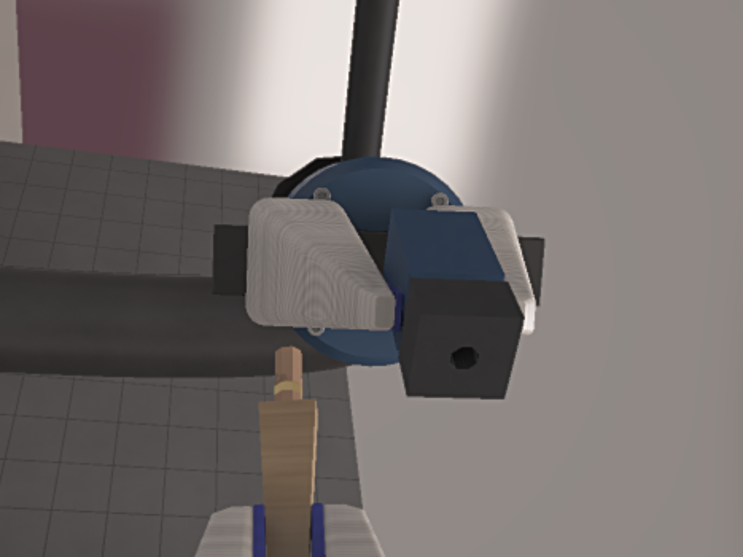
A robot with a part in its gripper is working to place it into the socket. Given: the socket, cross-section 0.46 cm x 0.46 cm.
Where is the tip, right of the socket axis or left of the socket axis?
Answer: Left

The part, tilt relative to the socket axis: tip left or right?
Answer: Right

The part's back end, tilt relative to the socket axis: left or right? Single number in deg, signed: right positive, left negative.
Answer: -5

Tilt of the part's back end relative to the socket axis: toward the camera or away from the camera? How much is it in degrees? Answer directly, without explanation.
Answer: Away, 18°

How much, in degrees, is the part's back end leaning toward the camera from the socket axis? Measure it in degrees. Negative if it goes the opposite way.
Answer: -18

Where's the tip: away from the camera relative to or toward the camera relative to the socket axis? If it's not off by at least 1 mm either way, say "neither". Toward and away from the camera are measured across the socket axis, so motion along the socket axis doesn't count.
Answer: Toward
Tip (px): (288, 353)
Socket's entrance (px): (464, 358)
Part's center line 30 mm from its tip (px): (288, 529)
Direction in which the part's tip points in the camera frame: [-0.01, -0.77, 0.63]
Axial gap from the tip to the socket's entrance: 1.6 mm
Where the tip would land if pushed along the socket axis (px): (288, 347)
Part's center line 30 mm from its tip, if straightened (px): (292, 489)
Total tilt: 18°
